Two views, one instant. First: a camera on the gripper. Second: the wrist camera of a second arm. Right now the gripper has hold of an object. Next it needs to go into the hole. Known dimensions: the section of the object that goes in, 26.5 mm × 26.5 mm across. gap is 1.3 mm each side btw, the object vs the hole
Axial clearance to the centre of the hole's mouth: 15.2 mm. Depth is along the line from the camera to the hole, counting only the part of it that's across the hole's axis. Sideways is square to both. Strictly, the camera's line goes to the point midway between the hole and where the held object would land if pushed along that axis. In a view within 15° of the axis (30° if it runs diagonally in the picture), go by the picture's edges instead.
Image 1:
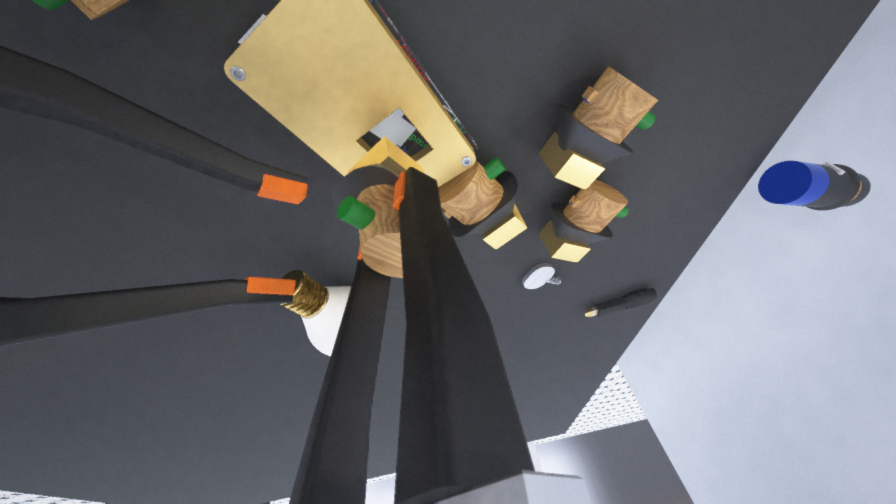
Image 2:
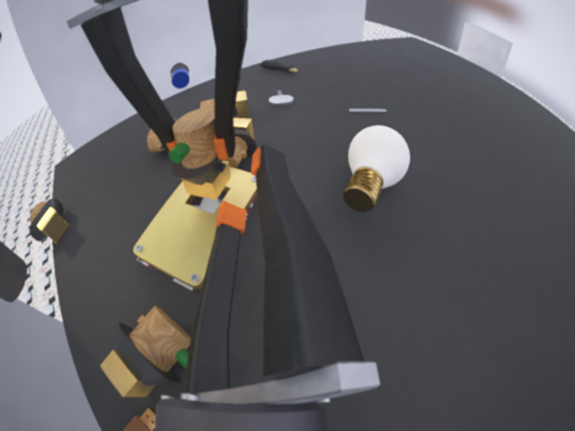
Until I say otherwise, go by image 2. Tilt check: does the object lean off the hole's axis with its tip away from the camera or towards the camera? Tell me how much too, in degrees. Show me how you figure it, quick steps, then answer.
If it were straight, the object would be seen about 44° from end-on
It's seen about 50° from end-on
Its rear end leans 50 - 44 = 6° away from the camera, so its tip points towards the camera
Answer: 6° towards

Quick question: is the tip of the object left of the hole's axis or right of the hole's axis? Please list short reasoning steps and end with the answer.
Tip at [209, 186], hole at [207, 195]
Gap along the axis ≈ 15.2 mm
Pushed straight in, it lands at [212, 198]
Its miss has a component of 4.2 px right
Scale that way ≈ 1.19 px/mm
Offset = 4.2 / 1.19 = 3.5 mm
Answer: Right

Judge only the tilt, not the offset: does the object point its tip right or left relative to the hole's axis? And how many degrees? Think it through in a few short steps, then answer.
Tip at [209, 186]
50 mm back along its center line: [196, 130]
If it were straight, that would be at [195, 134]
The difference has a component of 2.5 px right
At about 1.52 px/mm, that's 2.5 / 1.52 = 1.6 mm
Its rear end leans asin(1.6 / 50) = 2° that way, so its tip points left
Answer: 2° left

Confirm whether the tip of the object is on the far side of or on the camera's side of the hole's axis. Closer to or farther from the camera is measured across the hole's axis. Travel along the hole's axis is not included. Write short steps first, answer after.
Image 2: tip at [209, 186], hole at [207, 195]
Image 1: tip at [385, 167], hole at [395, 145]
Let g be the gap along the axis, d the offset away from image 2's camera, and s the offset to the right in image 2
s ≈ 3.6 mm
In image 2 it looks 6.5 mm out along the axis: 0.67 g + 0.74 d - 0.01 s = 6.5
In image 1 it looks -5.3 mm across the axis (right is positive): 0.99 d - 0.1 s = -5.3
Solving: g = 15.3 mm, d = -5.0 mm
Answer: Camera's side

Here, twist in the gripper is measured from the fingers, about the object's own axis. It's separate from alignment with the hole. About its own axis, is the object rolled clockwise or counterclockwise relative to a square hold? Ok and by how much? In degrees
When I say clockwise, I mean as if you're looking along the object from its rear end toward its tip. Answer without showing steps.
16° clockwise

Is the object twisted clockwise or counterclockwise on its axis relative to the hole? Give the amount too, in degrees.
5° counterclockwise

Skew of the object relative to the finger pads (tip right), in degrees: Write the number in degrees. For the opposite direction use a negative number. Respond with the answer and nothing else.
-1
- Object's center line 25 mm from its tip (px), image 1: [391, 201]
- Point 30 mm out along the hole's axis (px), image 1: [396, 180]
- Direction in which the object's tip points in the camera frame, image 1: [-0.22, -0.78, 0.59]
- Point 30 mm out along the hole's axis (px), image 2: [199, 169]
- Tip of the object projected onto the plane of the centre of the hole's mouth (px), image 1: [386, 150]

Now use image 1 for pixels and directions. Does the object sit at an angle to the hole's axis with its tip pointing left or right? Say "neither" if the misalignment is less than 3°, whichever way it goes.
Left
